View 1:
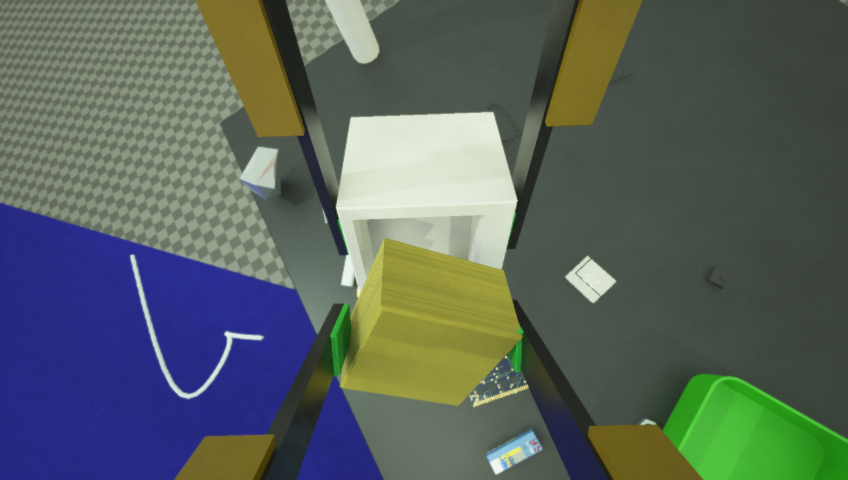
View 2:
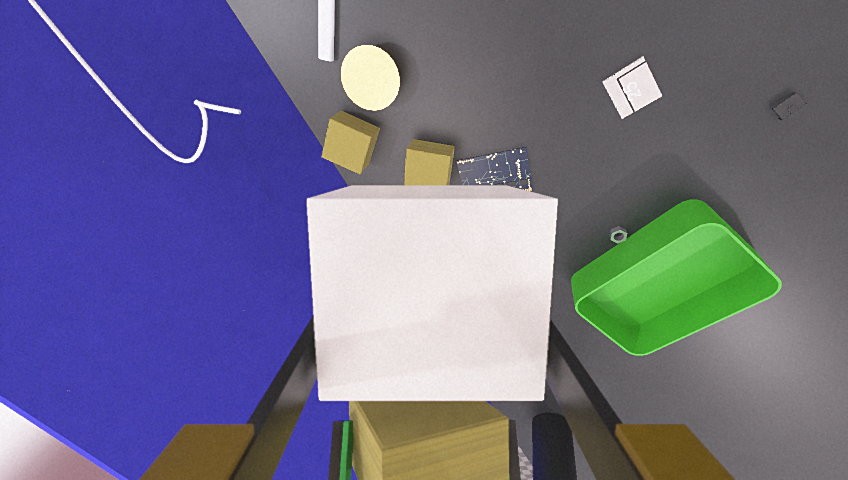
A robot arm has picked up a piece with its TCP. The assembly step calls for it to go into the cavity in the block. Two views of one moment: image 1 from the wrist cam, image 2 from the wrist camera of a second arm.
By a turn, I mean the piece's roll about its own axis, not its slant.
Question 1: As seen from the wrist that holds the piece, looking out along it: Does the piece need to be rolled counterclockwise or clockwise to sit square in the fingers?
counterclockwise

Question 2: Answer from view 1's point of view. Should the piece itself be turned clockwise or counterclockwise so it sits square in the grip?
counterclockwise

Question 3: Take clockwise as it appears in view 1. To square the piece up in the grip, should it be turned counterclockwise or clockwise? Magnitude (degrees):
22 deg counterclockwise

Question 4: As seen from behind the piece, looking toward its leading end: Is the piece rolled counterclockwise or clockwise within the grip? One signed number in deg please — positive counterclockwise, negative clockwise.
-22
